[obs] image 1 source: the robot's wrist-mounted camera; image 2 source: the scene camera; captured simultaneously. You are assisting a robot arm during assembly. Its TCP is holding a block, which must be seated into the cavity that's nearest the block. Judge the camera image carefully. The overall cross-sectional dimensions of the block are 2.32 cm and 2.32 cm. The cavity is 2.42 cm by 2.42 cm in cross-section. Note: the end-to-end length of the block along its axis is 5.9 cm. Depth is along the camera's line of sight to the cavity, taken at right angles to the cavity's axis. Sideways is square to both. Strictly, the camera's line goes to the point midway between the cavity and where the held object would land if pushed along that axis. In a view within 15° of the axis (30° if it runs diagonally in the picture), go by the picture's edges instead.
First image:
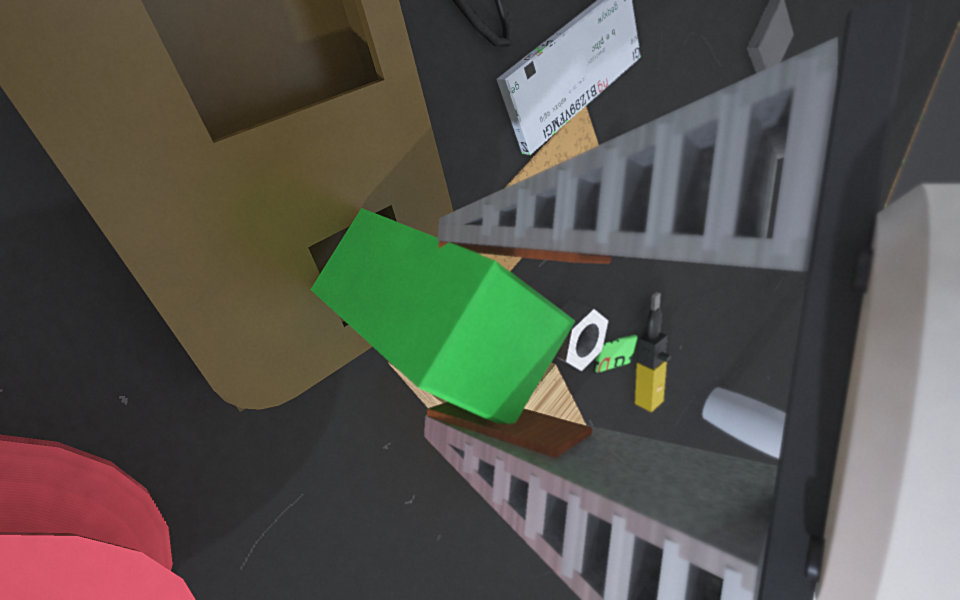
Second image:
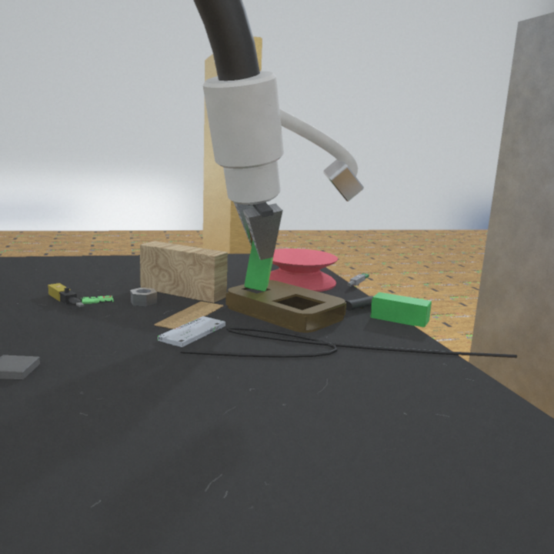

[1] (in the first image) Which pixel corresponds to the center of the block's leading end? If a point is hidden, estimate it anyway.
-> [372, 270]
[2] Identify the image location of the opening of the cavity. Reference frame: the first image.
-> [367, 266]
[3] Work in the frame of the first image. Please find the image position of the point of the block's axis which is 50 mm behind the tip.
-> [478, 335]
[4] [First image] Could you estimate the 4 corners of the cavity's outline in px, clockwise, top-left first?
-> [307, 247], [391, 204], [417, 282], [344, 327]
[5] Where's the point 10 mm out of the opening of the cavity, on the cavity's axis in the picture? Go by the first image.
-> [388, 277]
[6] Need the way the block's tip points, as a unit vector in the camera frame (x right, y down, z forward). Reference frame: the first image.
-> [-0.56, -0.29, 0.78]
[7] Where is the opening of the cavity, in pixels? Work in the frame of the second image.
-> [256, 289]
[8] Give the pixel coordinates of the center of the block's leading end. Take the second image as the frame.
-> [256, 287]
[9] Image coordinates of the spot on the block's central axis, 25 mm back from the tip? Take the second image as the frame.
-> [260, 265]
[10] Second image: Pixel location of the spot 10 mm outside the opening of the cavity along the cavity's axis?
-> [256, 280]
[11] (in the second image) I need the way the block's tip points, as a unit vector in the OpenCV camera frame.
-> [-0.19, 0.95, 0.23]
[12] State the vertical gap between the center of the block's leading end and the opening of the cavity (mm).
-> 2.2 mm
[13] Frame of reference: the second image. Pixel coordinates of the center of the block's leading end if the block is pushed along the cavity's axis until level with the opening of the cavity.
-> [256, 289]
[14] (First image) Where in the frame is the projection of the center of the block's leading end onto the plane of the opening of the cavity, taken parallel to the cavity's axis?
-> [368, 267]
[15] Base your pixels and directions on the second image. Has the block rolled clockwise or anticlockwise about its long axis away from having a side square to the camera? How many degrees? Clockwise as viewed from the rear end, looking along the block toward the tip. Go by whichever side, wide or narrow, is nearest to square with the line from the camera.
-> Clockwise, 6.7 degrees
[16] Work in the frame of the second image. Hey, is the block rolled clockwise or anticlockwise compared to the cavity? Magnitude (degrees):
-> Anticlockwise, 33.6 degrees
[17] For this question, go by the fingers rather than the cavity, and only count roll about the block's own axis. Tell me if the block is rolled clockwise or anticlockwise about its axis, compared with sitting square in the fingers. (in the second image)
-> Clockwise
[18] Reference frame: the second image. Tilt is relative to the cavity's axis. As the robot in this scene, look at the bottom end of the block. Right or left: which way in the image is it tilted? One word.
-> left
